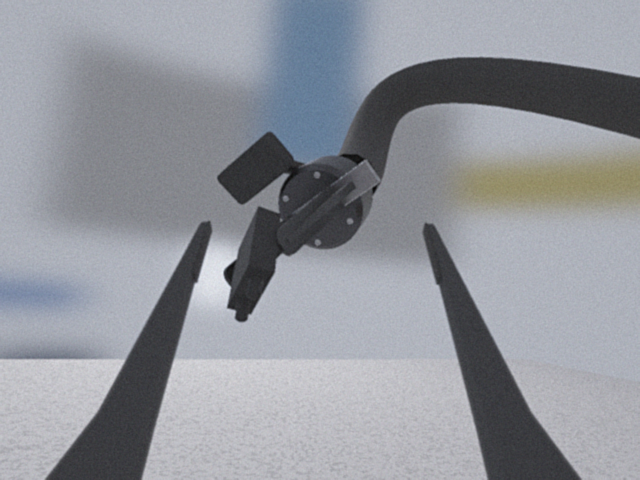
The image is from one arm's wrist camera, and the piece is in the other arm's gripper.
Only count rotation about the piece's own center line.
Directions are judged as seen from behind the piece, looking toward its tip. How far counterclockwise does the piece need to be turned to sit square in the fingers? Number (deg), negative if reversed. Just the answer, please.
24
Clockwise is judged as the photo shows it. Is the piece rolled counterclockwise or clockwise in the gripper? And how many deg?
24° counterclockwise
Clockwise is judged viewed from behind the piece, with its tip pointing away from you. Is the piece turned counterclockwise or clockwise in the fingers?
Clockwise
